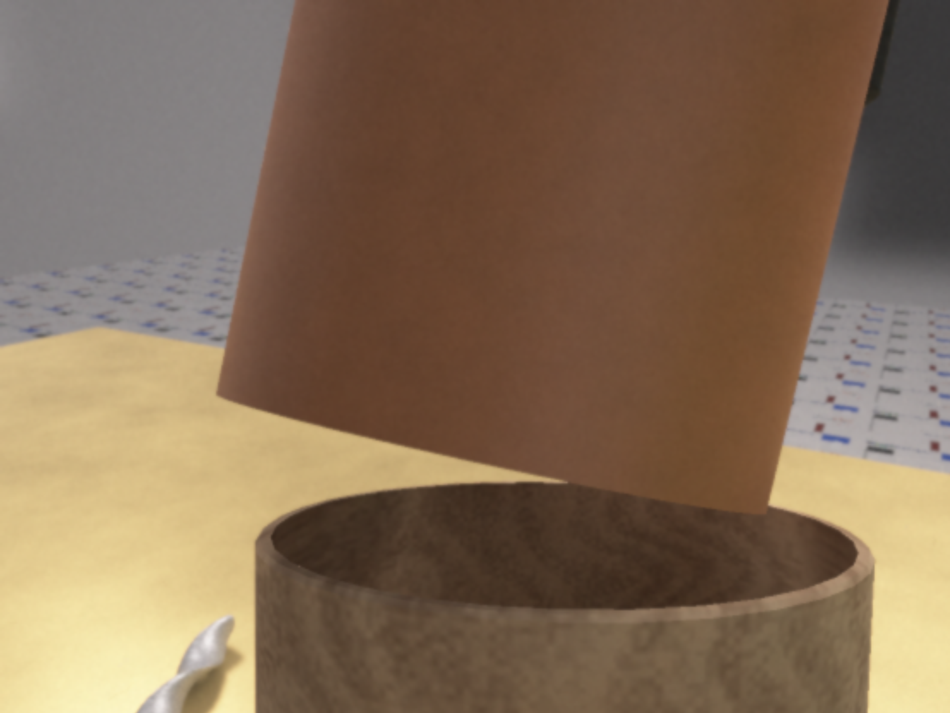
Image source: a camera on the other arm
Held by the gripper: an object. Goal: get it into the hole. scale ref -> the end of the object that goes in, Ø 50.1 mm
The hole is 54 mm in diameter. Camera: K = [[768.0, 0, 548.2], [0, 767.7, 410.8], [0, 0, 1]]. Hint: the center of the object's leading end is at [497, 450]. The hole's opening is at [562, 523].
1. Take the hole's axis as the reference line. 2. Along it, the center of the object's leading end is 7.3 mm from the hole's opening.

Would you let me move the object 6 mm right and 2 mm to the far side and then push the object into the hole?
No. Tilt the object's rear end 11° left and 4° to the near side, pivoting on its leading end. Then make that move, and slide it straight in.
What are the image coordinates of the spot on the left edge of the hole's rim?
[286, 518]
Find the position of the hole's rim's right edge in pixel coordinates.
[834, 528]
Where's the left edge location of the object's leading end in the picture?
[237, 393]
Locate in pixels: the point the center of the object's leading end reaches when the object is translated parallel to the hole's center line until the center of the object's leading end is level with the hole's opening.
[496, 526]
